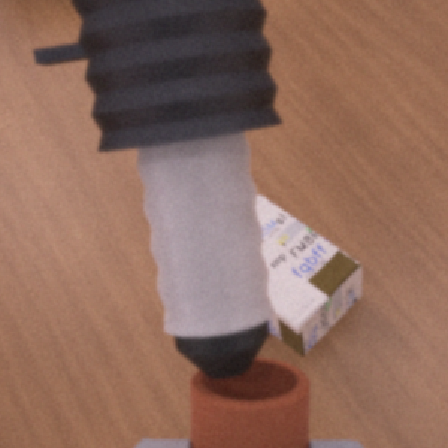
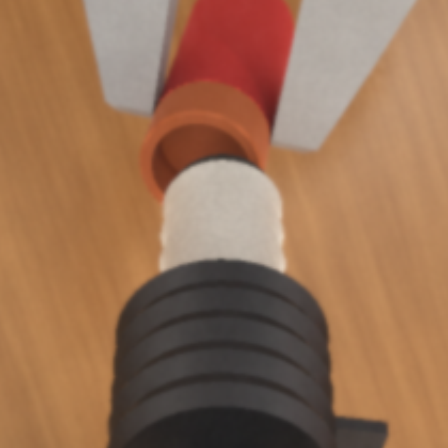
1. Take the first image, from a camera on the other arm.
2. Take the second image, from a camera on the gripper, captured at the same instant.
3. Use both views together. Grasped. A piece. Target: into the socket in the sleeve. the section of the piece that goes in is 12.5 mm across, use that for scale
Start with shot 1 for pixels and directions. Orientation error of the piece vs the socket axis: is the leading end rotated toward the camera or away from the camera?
toward
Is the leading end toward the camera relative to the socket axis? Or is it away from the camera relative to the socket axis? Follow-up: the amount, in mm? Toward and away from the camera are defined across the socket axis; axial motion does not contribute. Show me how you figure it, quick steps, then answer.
Shot 1: leading end at x=227, y=370, socket at x=249, y=379
Shot 2: leading end at x=222, y=175, socket at x=200, y=169
Let g be the gap along the axis, d the offset away from shot 1's camera, and s the offset to the right in shot 1
s ≈ -2.9 mm
In shot 1 it looks 1.1 mm out along the axis: 0.91 g + 0.41 d + 0.01 s = 1.1
In shot 2 it looks 0.0 mm out along the axis: 0.52 g + 0.85 d + 0.09 s = 0.0
Solving: g = 1.5 mm, d = -0.6 mm
Answer: toward, 0.6 mm
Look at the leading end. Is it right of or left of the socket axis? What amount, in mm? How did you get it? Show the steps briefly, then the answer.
Leading end at x=227, y=370, socket at x=249, y=379
Gap along the axis ≈ 1.5 mm
Pushed straight in, it lands at x=227, y=381
Its miss has a component of 22.1 px left
Scale that way ≈ 7.53 px/mm
Offset = 22.1 / 7.53 = 2.9 mm
Answer: left, 2.9 mm
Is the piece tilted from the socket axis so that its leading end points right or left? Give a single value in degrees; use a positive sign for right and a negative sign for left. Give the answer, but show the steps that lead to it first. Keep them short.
Leading end at x=227, y=370
30 mm back along its center line: x=191, y=145
If it were straight, that would be at x=226, y=144
The difference has a component of 35.5 px left
At about 7.98 px/mm, that's 35.5 / 7.98 = 4.4 mm
Its tail end leans asin(4.4 / 30) = 8° that way, so its leading end points right
Answer: 8
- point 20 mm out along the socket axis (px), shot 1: x=250, y=233
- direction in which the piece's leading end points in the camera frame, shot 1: [0.15, 0.98, 0.14]
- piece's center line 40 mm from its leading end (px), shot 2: x=222, y=400
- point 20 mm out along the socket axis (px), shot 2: x=175, y=256
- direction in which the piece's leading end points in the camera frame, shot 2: [0.00, -0.74, 0.68]
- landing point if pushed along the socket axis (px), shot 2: x=224, y=169
